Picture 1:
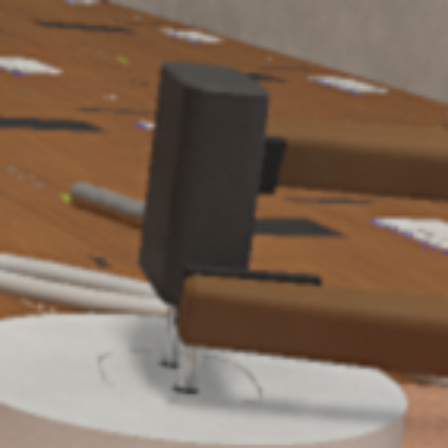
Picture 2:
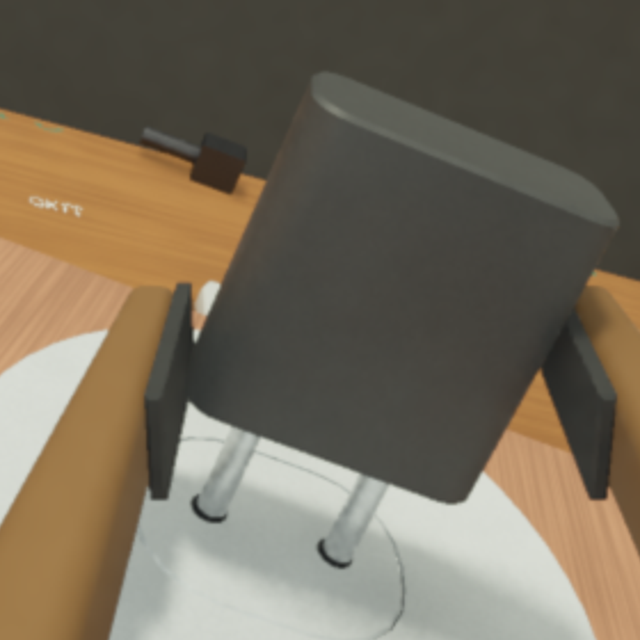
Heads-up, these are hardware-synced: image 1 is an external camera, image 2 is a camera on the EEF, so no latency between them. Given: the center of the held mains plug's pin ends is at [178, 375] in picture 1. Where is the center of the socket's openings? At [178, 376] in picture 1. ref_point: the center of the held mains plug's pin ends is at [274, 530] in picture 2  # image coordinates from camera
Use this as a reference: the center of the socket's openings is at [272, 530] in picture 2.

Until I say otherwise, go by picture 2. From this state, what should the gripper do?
It's lined up and straight, so guide it straight in.

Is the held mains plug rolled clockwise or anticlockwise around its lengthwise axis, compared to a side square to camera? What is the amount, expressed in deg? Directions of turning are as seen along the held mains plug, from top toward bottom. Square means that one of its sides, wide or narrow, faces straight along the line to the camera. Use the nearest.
16° anticlockwise
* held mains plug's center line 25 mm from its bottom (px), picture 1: [192, 255]
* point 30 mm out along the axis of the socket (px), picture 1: [196, 232]
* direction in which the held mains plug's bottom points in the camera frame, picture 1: [-0.12, 0.99, 0.07]
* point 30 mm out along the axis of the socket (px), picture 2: [358, 355]
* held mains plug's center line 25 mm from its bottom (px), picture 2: [345, 385]
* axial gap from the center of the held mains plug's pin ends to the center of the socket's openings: 0.2 mm
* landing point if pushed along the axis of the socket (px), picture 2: [273, 531]
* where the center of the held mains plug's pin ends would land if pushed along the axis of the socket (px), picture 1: [178, 376]

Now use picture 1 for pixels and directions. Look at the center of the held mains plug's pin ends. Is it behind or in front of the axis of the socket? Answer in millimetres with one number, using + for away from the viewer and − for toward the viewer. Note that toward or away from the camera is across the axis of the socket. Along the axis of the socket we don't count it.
+0.2
